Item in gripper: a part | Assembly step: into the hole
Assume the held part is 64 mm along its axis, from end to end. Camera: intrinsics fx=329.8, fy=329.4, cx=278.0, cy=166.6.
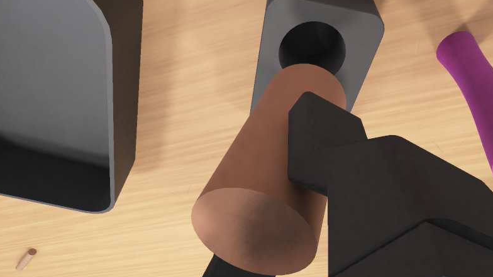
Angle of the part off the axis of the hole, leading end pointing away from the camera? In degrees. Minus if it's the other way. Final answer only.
8
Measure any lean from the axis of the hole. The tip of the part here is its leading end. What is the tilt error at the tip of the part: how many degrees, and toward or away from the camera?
8° away from the camera
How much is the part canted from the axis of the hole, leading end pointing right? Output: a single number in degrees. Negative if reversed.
12
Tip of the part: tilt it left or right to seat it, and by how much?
Left by 12°
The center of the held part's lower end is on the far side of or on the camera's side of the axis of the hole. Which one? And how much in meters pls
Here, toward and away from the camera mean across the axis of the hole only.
0.0016 m to the camera's side
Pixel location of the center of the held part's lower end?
(305, 102)
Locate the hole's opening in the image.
(311, 54)
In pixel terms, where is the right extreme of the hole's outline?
(345, 51)
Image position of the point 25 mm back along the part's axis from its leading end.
(290, 140)
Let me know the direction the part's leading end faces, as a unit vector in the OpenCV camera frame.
[0.25, -0.62, 0.74]
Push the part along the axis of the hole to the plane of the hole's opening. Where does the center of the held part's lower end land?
(303, 52)
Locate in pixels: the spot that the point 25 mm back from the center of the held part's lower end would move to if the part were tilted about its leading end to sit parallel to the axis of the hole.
(307, 149)
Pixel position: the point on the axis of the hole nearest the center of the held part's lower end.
(315, 105)
